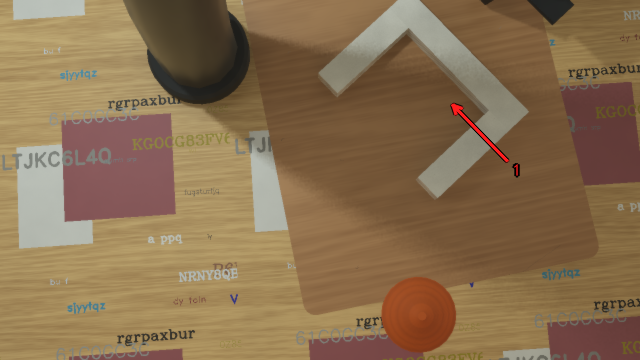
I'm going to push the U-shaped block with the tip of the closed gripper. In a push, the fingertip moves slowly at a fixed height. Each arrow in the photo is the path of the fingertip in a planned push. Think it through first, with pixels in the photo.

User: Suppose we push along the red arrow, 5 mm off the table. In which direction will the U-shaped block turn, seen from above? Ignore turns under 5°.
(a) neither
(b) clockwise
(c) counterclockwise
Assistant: Center of mass: (432, 84)
Path: (506, 160) to (453, 105)
Looking along the push, its line passes 1 mm right of the center of mass.
That leaves almost no lever to turn it.
Answer: a
